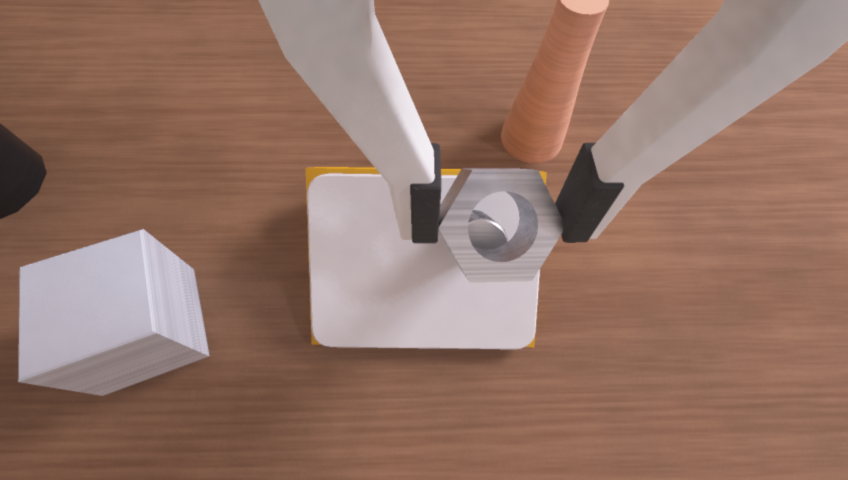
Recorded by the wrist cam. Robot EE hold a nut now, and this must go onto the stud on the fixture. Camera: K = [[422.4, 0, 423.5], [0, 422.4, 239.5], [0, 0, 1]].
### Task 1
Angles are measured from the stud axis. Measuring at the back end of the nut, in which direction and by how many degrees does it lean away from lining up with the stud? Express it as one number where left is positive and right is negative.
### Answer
-5°

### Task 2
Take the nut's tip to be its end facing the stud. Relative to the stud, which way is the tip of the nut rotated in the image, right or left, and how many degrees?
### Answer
Left, 5 degrees

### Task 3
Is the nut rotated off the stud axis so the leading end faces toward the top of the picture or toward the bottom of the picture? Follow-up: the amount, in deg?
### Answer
0 deg

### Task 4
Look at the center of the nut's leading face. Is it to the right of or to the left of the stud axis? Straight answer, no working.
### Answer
right

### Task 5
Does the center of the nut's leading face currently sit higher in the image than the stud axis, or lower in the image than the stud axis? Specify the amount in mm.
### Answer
higher, 10.8 mm

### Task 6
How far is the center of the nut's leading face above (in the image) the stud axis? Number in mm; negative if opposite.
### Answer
10.8

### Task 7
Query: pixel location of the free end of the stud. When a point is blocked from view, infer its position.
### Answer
(481, 247)

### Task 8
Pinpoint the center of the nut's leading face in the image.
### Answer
(488, 218)

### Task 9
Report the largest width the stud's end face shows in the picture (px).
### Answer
53 px

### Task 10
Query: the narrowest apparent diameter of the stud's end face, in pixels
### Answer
51 px

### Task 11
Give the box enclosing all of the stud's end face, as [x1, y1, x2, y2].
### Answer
[455, 221, 507, 272]

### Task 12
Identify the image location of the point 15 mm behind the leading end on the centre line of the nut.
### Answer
(501, 226)

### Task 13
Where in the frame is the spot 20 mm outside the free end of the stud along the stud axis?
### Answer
(490, 261)

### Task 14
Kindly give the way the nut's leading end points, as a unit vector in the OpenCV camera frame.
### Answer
[-0.10, -0.19, 0.98]

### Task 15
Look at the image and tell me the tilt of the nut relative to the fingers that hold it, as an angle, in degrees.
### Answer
42 deg

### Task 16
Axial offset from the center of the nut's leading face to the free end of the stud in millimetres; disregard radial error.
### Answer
Hard to tell from nearly end-on: about 0 to 13 mm. A look from the side would settle it.

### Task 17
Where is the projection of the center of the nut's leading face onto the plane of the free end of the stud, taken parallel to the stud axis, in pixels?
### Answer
(485, 216)

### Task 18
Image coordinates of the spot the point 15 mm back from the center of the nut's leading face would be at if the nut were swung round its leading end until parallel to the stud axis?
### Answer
(496, 226)
